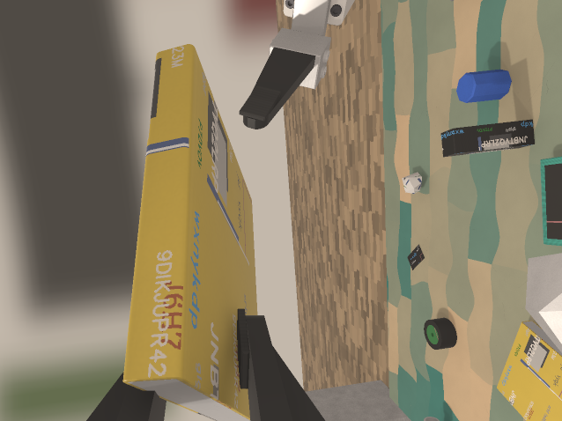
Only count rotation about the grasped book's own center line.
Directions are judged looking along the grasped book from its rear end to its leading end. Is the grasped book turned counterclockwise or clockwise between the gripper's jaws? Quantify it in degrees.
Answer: 16.4° counterclockwise
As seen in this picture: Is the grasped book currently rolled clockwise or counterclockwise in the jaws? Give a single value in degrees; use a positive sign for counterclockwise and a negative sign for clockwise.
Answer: 16.4
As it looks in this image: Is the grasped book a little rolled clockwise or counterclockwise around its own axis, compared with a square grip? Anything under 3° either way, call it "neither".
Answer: Counterclockwise
